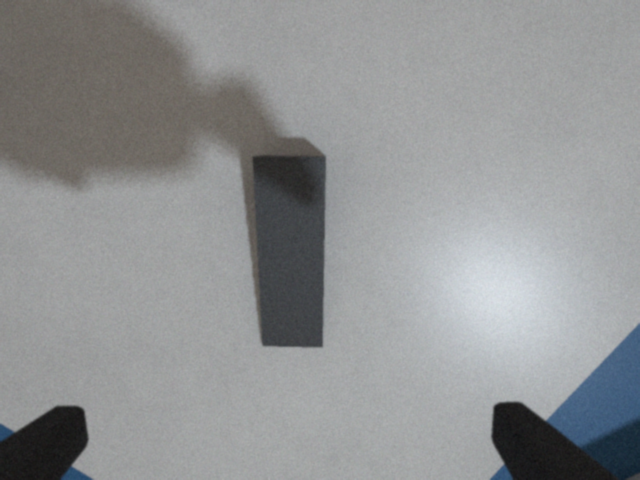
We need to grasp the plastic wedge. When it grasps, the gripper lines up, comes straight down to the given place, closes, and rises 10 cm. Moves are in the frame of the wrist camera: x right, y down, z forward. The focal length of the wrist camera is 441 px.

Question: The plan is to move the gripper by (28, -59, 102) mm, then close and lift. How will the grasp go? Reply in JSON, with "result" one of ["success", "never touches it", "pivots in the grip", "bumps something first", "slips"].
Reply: {"result": "bumps something first"}

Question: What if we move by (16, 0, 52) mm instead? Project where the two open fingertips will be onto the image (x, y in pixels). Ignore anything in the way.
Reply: (212, 362) and (480, 359)

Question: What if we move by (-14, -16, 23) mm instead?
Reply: (78, 334) and (408, 330)

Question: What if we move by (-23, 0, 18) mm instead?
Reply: (37, 396) and (379, 393)

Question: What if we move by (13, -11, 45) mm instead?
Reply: (196, 334) and (477, 331)

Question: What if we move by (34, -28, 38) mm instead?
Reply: (257, 285) and (553, 281)
